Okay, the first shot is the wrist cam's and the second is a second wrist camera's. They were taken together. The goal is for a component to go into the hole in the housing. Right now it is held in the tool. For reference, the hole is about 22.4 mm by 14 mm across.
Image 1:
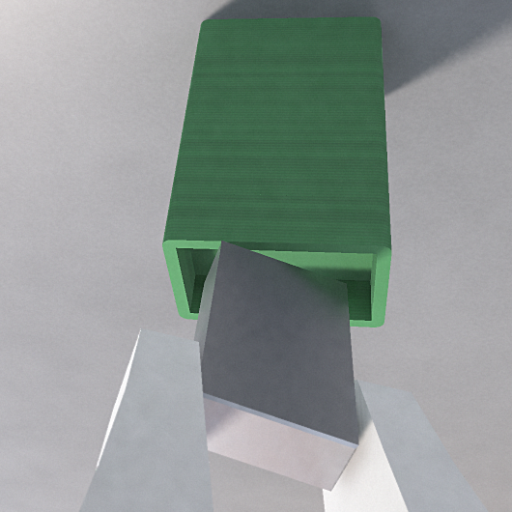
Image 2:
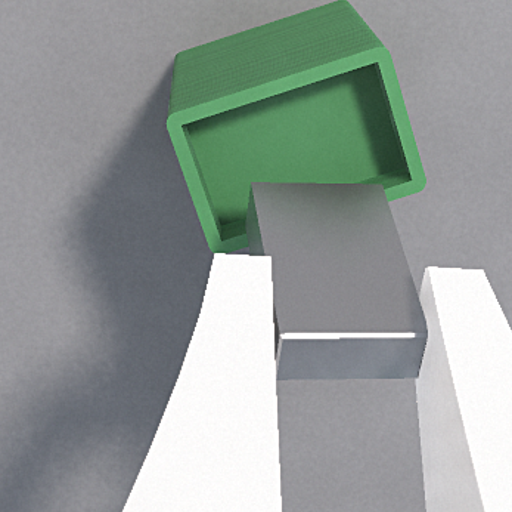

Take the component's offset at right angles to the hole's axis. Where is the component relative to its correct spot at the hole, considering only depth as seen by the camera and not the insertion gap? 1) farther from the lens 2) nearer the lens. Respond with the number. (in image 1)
2

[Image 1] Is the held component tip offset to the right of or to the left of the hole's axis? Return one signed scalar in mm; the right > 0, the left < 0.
-0.3

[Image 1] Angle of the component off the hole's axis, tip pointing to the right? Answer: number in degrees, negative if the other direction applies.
0

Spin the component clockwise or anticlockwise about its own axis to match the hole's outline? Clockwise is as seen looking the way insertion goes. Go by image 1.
anticlockwise

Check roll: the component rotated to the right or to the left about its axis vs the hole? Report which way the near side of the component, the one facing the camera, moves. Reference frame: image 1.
right

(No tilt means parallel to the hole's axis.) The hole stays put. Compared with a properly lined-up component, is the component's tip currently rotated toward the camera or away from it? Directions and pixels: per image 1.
The tip is rotated 22° away from the camera.

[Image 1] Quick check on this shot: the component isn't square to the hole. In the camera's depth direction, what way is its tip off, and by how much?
Away from the camera, 22°

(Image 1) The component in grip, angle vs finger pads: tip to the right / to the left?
right
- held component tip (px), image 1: (274, 281)
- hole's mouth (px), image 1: (277, 285)
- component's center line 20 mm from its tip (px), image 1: (267, 410)
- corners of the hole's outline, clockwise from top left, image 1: (175, 247), (377, 253), (371, 320), (190, 313)
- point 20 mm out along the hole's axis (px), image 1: (266, 451)
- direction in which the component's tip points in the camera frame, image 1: [0.12, -0.45, 0.88]
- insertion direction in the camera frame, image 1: [0.12, -0.75, 0.65]
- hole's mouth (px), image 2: (298, 153)
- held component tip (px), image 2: (313, 203)
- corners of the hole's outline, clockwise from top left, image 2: (181, 125), (377, 61), (412, 180), (221, 241)
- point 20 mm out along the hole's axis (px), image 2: (312, 204)
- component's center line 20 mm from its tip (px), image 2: (344, 329)
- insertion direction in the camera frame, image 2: [-0.06, -0.32, 0.94]
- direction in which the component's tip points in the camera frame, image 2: [-0.14, -0.64, 0.75]
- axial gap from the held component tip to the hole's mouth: 2.9 mm
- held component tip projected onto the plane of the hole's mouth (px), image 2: (311, 196)
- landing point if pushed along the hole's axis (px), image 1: (276, 260)
